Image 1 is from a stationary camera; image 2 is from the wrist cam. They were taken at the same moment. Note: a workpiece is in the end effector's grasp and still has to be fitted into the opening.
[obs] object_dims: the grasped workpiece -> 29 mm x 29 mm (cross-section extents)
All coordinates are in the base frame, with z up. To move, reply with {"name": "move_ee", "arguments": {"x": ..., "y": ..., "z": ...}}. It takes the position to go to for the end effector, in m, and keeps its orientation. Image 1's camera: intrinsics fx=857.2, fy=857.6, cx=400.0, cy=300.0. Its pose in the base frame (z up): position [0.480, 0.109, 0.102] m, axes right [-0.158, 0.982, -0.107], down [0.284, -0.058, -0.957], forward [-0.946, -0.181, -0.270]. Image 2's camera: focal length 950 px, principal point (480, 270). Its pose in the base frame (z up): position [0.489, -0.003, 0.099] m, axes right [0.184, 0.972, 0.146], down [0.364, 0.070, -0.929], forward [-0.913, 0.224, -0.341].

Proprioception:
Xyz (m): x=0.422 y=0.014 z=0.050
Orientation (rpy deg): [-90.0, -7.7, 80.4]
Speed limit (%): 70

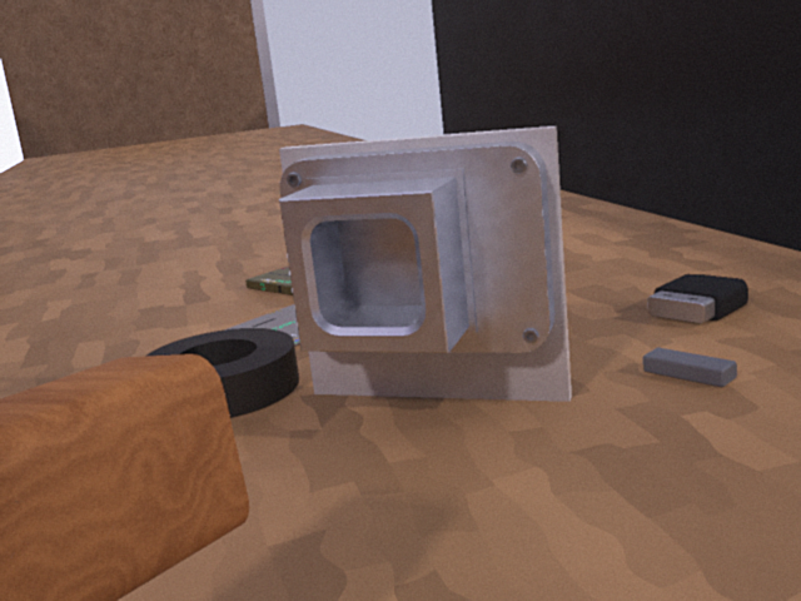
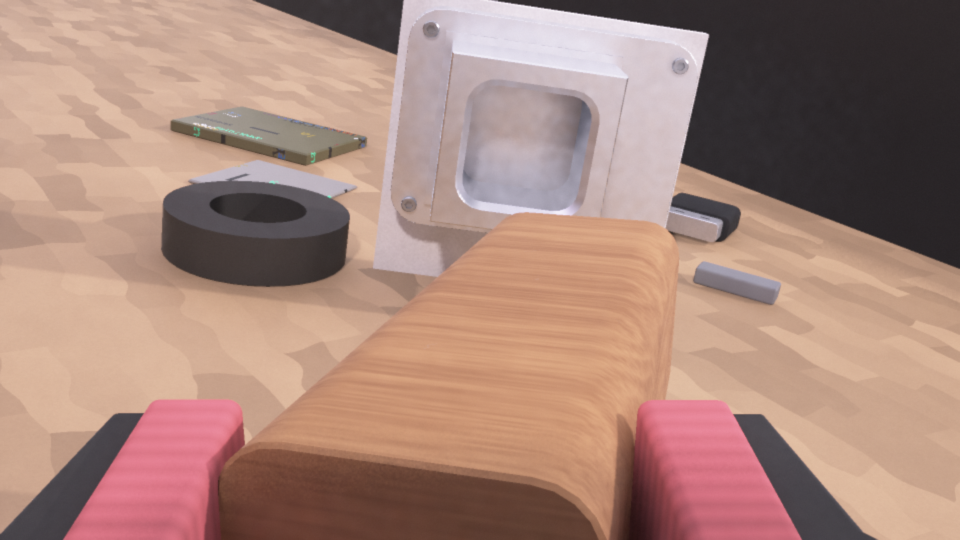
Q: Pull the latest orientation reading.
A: [-90.0, -7.7, 80.4]

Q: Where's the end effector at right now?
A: x=0.422 y=0.014 z=0.050
